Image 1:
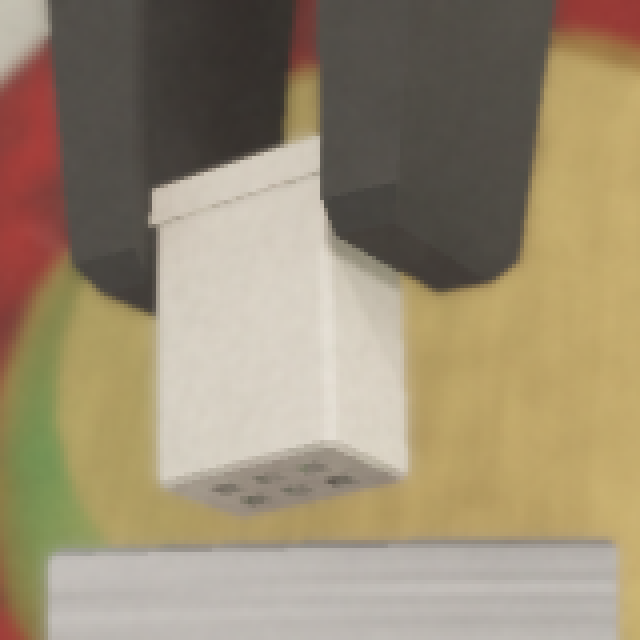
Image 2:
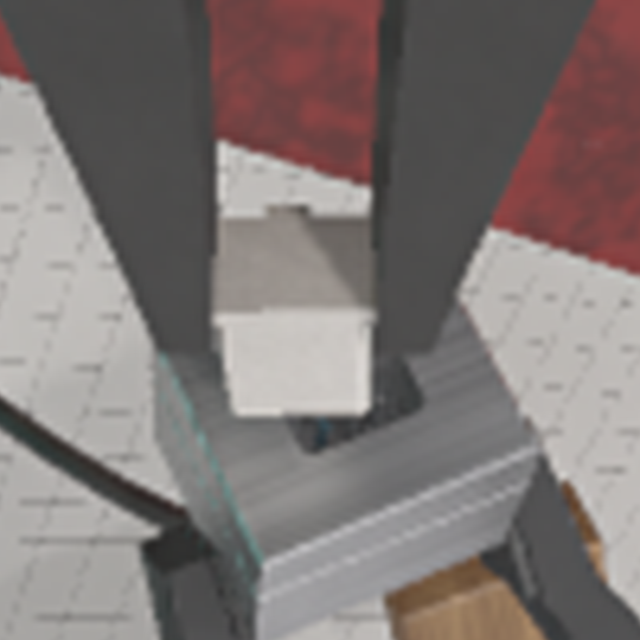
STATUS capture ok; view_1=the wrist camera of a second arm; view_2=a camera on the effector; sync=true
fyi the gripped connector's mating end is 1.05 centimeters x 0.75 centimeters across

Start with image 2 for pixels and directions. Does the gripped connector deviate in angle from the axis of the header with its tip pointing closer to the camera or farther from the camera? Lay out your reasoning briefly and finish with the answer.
If it were straight, the gripped connector would be seen about 24° from end-on
It's seen about 29° from end-on
Its back end leans 29 - 24 = 5° farther from the camera, so its tip points closer to the camera
Final answer: Closer
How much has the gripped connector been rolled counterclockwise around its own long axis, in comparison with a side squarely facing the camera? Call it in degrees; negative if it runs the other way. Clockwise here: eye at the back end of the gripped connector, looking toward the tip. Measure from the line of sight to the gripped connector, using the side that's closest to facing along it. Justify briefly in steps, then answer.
Across its tip, its midline runs from (232, 374) to (367, 371)
Square to the camera, that would run from (232, 380) to (367, 365)
So it's rolled about 5° clockwise
Final answer: -5
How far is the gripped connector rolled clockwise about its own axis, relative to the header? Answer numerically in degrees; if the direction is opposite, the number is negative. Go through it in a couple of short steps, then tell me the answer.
Across its tip, its midline runs from (232, 374) to (367, 371)
Matched to the header, that would run from (238, 399) to (360, 346)
So it's rolled about 25° clockwise
Final answer: 25
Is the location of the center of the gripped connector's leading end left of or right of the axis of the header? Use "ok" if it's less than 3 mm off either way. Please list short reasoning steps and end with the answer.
Tip at (299, 372), header at (345, 389)
Gap along the axis ≈ 4.7 mm
Pushed straight in, it lands at (297, 396)
Its miss has a component of 47.3 px left
Scale that way ≈ 12.5 px/mm
Offset = 47.3 / 12.5 = 3.8 mm
Final answer: Left
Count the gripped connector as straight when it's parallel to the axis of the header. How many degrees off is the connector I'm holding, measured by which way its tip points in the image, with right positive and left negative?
6°
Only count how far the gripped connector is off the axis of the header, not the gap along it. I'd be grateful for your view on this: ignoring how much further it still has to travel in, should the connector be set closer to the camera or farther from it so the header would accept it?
farther
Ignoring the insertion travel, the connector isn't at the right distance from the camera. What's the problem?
It's too close to the camera.
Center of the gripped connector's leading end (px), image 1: (283, 484)
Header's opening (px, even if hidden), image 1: (357, 573)
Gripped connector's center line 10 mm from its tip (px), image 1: (279, 299)
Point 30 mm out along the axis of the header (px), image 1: (369, 4)
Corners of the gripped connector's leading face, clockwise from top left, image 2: (233, 332), (366, 329), (368, 414), (231, 417)
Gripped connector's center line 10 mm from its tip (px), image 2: (292, 307)
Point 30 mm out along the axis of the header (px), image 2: (377, 210)
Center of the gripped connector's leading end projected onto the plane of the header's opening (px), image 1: (282, 578)
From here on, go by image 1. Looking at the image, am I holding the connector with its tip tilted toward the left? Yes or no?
No
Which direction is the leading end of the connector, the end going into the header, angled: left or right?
right
